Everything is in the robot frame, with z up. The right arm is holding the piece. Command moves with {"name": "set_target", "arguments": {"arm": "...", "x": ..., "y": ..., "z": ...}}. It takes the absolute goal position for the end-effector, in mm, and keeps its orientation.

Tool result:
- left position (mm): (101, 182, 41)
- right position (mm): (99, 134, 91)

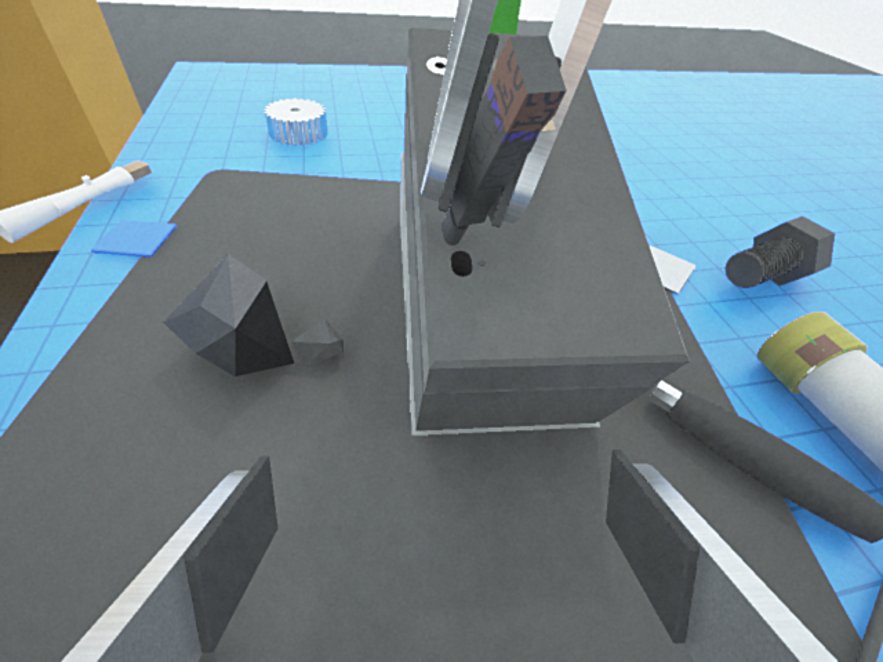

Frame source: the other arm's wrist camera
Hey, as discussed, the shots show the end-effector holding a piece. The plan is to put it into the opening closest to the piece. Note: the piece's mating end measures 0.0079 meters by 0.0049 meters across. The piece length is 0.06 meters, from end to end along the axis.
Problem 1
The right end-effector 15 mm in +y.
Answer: {"name": "set_target", "arguments": {"arm": "right", "x": 99, "y": 149, "z": 91}}
